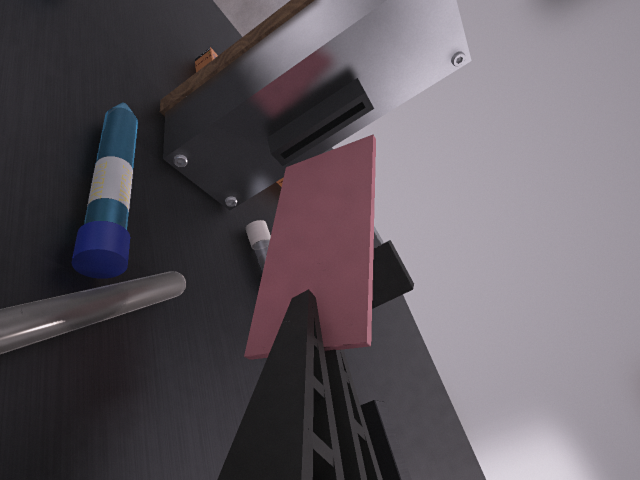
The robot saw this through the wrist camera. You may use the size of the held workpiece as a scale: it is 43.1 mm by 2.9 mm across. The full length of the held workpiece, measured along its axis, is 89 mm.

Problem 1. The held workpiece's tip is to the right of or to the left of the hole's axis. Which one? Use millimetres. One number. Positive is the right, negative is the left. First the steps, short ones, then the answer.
Tip at [328, 153], hole at [321, 131]
Gap along the axis ≈ 14.4 mm
Pushed straight in, it lands at [321, 134]
Its miss has a component of 1.1 px to the left
Scale that way ≈ 2.21 px/mm
Offset = 1.1 / 2.21 = 0.5 mm
Answer: -0.5
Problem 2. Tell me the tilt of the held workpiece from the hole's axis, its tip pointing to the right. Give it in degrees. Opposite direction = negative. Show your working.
Tip at [328, 153]
50 mm back along its center line: [316, 247]
If it were straight, that would be at [361, 241]
The difference has a component of 44.1 px to the left
At about 2.81 px/mm, that's 44.1 / 2.81 = 15.7 mm
Its back end leans asin(15.7 / 50) = 18° that way, so its tip points to the right
Answer: +18
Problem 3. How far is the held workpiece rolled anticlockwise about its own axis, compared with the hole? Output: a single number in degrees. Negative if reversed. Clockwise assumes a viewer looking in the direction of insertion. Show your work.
Across its tip, its midline runs from [287, 169] to [374, 136]
Matched to the hole, that would run from [287, 169] to [374, 136]
So it's rolled about 0°
Answer: 0
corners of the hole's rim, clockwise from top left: [279, 154], [362, 101], [365, 107], [284, 159]
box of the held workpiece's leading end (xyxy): [286, 133, 376, 171]
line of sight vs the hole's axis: 37°
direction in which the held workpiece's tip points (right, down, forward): [0.10, -0.80, 0.59]
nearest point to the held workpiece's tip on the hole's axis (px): [329, 151]
